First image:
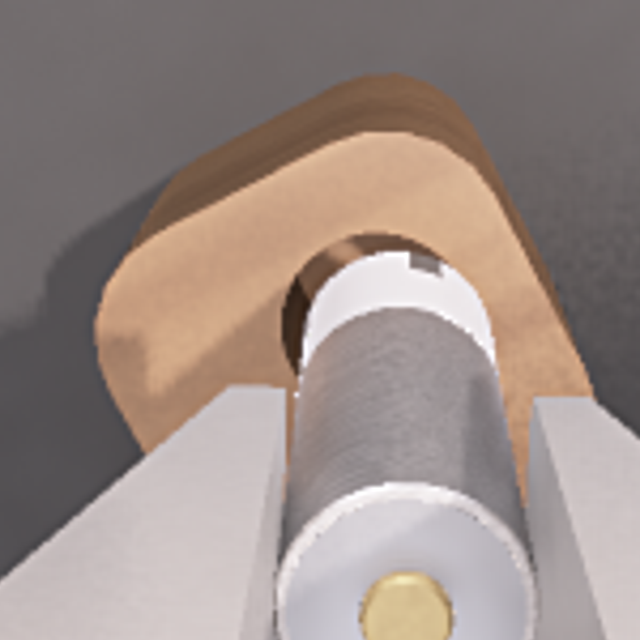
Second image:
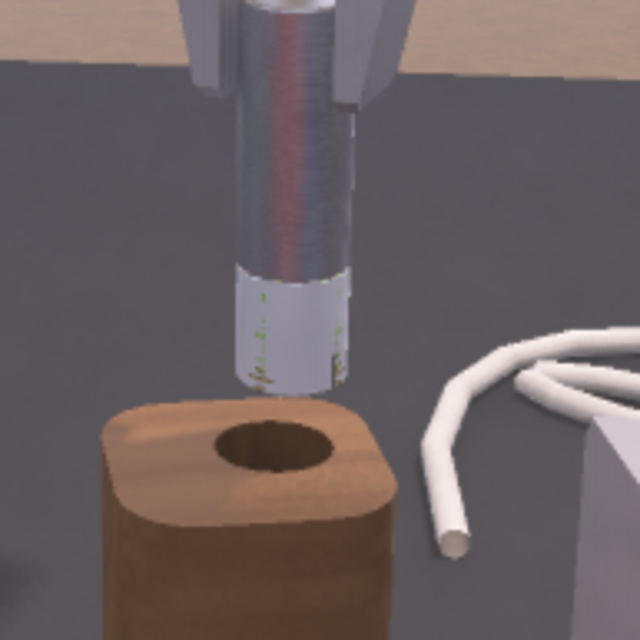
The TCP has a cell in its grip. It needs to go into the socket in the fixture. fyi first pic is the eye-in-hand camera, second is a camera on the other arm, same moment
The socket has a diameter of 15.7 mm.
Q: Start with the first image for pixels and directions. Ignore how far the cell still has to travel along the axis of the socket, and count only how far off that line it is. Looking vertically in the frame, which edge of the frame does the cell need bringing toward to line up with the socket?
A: The bottom edge

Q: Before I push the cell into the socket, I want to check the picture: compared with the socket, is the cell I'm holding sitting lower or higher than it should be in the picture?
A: higher

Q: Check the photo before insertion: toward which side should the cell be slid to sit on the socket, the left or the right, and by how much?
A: The left, 1.6 mm

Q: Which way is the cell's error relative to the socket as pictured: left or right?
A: Right

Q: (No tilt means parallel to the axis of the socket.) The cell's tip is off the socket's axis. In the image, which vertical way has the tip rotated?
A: Up

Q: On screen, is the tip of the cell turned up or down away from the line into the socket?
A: up

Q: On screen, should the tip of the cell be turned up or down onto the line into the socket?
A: down
